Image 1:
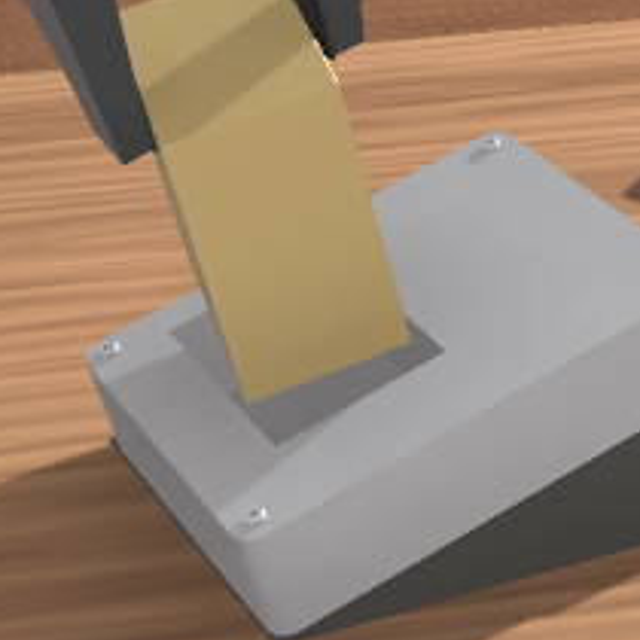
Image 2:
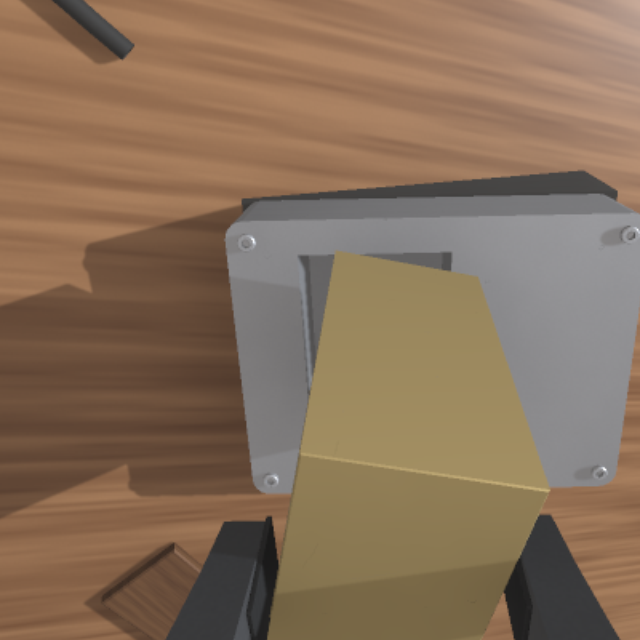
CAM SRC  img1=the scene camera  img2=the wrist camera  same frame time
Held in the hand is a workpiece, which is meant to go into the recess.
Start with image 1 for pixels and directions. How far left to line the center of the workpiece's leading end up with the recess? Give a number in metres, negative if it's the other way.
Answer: 0.0016

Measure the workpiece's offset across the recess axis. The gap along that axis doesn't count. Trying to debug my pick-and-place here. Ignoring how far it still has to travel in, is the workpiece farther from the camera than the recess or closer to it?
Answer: Farther

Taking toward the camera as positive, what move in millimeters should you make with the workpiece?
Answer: 4.2 mm

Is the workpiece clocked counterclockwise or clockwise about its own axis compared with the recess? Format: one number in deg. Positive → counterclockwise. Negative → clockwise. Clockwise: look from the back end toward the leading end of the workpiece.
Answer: -13

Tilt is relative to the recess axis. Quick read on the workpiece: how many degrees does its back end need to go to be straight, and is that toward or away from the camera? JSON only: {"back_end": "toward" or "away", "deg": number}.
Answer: {"back_end": "away", "deg": 7}

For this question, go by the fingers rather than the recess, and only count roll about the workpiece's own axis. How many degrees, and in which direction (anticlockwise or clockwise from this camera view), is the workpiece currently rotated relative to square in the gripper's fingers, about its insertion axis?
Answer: 13°, clockwise

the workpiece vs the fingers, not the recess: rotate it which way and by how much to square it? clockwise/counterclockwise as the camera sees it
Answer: counterclockwise, 13°
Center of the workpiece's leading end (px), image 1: [297, 301]
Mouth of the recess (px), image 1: [302, 341]
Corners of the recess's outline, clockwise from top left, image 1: [168, 331], [327, 246], [446, 351], [275, 447]
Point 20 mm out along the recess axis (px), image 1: [275, 263]
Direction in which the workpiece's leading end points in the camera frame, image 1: [0.23, 0.81, 0.53]
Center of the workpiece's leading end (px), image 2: [387, 346]
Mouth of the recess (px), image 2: [377, 346]
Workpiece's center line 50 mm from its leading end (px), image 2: [389, 500]
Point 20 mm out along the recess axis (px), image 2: [377, 384]
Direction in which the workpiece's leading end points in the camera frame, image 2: [0.00, -0.44, 0.90]
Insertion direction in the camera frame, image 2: [-0.01, -0.33, 0.94]
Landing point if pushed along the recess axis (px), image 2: [386, 334]
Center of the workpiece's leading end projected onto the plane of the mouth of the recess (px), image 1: [306, 327]

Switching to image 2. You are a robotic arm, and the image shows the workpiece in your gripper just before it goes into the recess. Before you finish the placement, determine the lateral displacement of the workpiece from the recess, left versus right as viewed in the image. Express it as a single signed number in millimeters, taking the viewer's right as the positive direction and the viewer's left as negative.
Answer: +2.7 mm

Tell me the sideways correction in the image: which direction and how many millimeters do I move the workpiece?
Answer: Left, 2.7 mm
